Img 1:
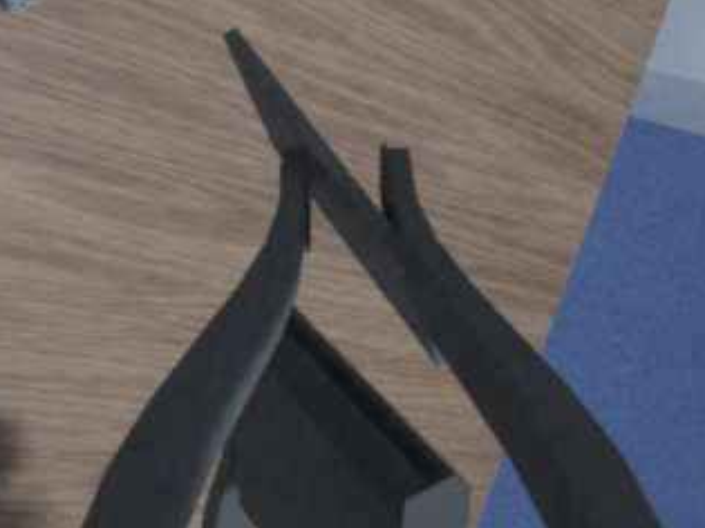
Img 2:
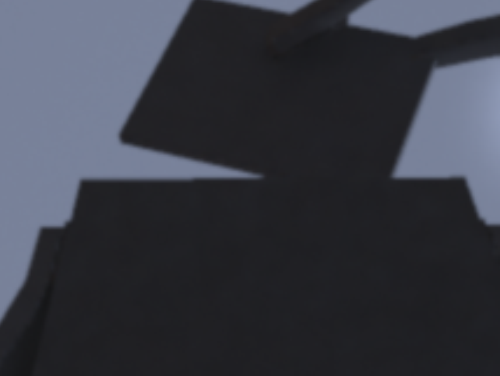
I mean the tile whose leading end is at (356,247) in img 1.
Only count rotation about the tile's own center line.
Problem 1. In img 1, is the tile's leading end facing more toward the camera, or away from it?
away

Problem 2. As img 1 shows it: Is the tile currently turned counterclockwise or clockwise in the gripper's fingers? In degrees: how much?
counterclockwise, 32 degrees
